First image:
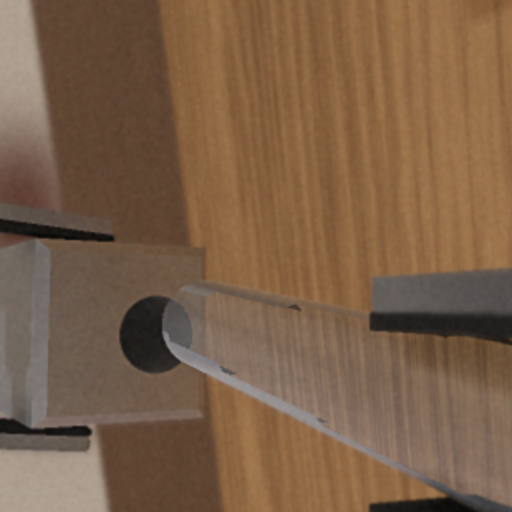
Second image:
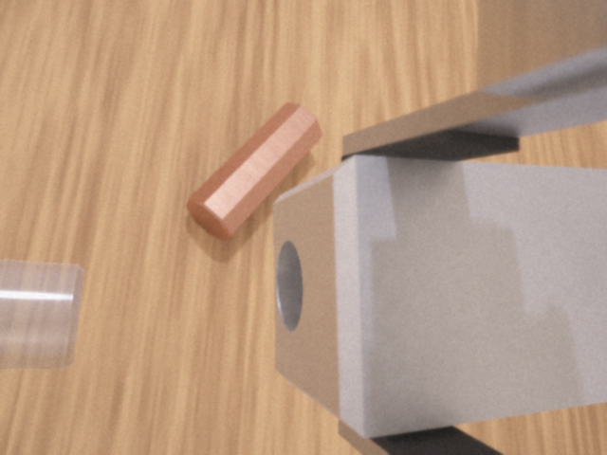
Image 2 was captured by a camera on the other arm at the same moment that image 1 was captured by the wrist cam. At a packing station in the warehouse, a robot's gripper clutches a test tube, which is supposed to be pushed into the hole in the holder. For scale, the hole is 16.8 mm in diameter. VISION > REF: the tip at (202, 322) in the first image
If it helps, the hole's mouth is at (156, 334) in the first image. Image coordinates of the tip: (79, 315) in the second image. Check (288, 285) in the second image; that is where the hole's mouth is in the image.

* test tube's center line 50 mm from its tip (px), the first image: (334, 368)
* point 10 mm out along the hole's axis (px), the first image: (174, 336)
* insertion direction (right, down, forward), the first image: [-0.50, 0.03, 0.86]
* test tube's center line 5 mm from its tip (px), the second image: (42, 314)
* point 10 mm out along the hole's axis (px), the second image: (235, 287)
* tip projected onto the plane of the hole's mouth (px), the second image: (297, 304)
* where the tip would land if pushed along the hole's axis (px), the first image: (134, 319)
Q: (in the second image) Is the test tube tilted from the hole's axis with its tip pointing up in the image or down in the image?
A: down
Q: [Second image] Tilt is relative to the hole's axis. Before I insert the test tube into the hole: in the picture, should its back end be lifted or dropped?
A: Dropped
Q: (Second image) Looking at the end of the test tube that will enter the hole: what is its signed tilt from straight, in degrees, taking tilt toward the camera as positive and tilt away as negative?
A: -6°
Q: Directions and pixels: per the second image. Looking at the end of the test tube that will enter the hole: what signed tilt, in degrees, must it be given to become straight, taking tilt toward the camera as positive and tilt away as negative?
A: 6°
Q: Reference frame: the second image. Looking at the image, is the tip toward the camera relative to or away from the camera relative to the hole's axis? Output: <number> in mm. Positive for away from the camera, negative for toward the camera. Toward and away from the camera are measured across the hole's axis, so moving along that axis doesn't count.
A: -4.9
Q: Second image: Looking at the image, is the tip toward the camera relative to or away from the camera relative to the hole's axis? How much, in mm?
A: toward, 4.9 mm
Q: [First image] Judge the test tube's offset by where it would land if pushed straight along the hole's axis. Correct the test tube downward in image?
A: Yes
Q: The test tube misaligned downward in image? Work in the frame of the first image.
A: No
